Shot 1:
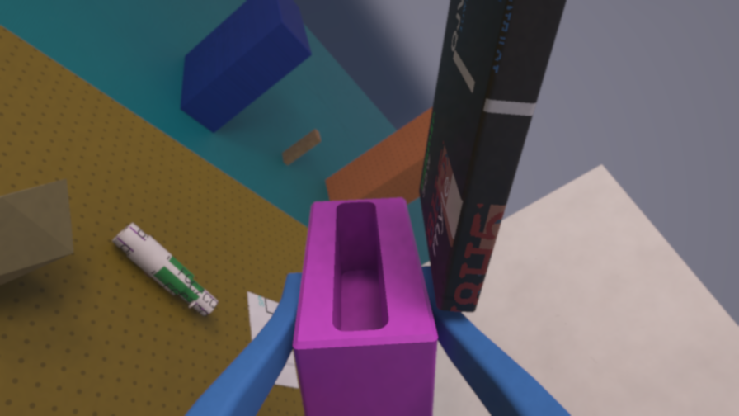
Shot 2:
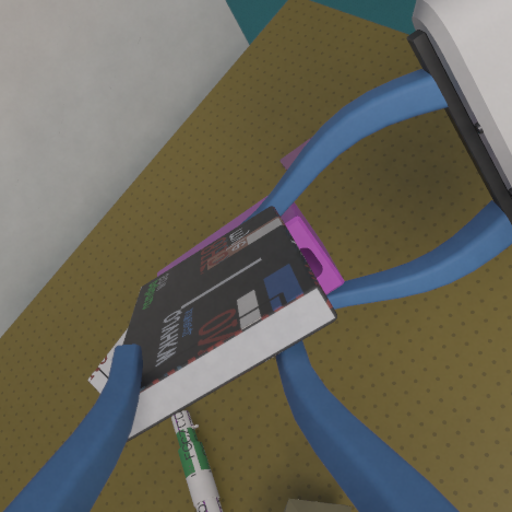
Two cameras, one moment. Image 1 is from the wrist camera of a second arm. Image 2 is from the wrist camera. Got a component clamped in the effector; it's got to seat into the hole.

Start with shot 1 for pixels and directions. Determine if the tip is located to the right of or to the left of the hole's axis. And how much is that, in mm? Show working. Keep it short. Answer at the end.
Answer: Tip at (442, 239), hole at (357, 253)
Gap along the axis ≈ 4.5 mm
Pushed straight in, it lands at (441, 249)
Its miss has a component of 83.6 px right
Scale that way ≈ 2.64 px/mm
Offset = 83.6 / 2.64 = 31.7 mm
Answer: Right, 31.7 mm
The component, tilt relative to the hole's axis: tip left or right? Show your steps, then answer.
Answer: Tip at (442, 239)
50 mm back along its center line: (469, 112)
If it were straight, that would be at (450, 109)
The difference has a component of 18.5 px right
At about 3.2 px/mm, that's 18.5 / 3.2 = 5.8 mm
Its back end leans asin(5.8 / 50) = 7° that way, so its tip points left
Answer: Left
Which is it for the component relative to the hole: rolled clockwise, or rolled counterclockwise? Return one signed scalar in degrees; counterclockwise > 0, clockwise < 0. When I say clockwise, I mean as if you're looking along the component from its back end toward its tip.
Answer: -3
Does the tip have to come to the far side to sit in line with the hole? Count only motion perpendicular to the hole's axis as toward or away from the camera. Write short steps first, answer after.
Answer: Shot 1: tip at (442, 239), hole at (357, 253)
Shot 2: tip at (211, 257), hole at (248, 302)
Let g be the gap along the axis, d the offset away from shot 1's camera, and s the offset to the right in shot 1
s ≈ 31.7 mm
In shot 1 it looks 3.2 mm out along the axis: 0.81 g + 0.59 d - 0.07 s = 3.2
In shot 2 it looks -12.6 mm across the axis (right is positive): -0.95 d - 0.31 s = -12.6
Solving: g = 4.6 mm, d = 2.9 mm
Answer: No
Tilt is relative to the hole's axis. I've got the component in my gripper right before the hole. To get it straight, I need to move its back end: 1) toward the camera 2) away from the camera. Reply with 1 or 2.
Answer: 2
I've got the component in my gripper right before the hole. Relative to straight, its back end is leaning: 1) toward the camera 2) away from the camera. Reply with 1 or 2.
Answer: 1
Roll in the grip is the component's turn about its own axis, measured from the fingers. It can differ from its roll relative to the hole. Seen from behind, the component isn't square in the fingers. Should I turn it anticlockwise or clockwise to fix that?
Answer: clockwise
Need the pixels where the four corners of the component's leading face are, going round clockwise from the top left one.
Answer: (418, 189), (445, 191), (476, 313), (437, 310)
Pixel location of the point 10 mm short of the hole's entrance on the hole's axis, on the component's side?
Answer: (356, 231)
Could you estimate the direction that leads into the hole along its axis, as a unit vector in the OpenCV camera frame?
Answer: [0.03, 0.86, 0.51]
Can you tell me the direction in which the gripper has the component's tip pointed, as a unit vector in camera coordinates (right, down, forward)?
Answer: [-0.08, 0.84, 0.54]
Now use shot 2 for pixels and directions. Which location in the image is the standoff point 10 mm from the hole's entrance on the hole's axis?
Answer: (250, 312)
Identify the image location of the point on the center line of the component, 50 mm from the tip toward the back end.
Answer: (213, 293)
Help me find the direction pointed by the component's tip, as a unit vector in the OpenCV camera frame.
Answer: [-0.02, -0.30, 0.95]
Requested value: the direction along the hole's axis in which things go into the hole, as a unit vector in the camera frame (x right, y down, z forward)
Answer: [-0.05, -0.41, 0.91]
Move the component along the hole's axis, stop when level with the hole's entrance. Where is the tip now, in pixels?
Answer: (211, 254)
